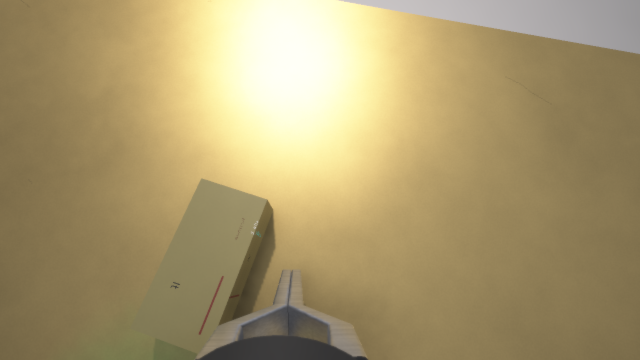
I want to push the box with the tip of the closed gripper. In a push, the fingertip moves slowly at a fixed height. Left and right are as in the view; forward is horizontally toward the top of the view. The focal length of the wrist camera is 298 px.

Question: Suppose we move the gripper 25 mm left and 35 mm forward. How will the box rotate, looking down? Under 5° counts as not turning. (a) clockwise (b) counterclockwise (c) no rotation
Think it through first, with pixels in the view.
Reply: The push goes from (292, 289) to (245, 217).
In the view, it goes mostly up.
The center of mass is at (211, 260).
The push's line passes right of the center of mass.
Pushing up, right of the center of mass, turns it counterclockwise.
Answer: b
